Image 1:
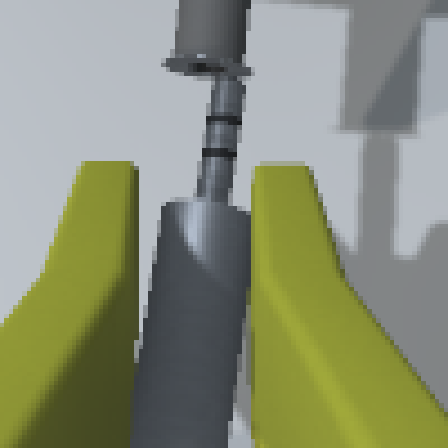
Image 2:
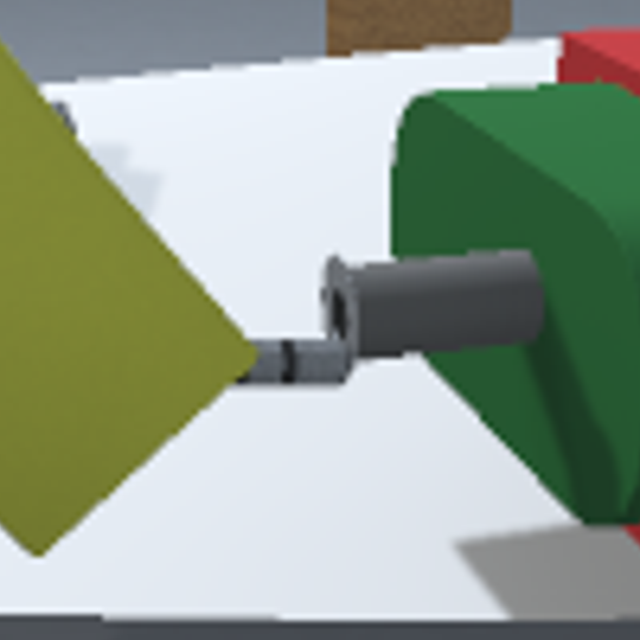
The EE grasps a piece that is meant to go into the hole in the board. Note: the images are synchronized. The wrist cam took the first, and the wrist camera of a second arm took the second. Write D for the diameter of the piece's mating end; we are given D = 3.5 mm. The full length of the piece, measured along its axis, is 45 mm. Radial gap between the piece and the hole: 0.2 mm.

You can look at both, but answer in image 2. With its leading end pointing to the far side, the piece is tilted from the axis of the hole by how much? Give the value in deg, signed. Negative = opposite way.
0
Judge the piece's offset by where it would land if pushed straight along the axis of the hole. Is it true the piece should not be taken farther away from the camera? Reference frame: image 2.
No
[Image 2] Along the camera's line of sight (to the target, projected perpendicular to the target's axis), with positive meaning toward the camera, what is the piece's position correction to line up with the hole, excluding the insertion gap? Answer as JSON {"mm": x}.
{"mm": -1.0}
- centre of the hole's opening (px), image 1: [207, 68]
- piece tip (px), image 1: [230, 80]
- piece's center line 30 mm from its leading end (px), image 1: [186, 378]
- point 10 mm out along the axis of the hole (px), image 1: [197, 166]
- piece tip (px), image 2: [345, 364]
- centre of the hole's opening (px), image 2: [340, 315]
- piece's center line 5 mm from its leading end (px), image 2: [280, 363]
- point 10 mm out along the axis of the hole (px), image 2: [209, 328]
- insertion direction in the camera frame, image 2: [0.94, -0.09, 0.34]
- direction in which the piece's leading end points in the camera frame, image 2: [0.94, 0.02, 0.33]
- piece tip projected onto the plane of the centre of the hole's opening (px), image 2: [349, 363]
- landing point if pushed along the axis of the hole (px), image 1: [230, 77]
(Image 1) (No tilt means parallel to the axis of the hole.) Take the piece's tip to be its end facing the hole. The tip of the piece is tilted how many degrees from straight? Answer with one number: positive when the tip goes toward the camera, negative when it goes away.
-6°
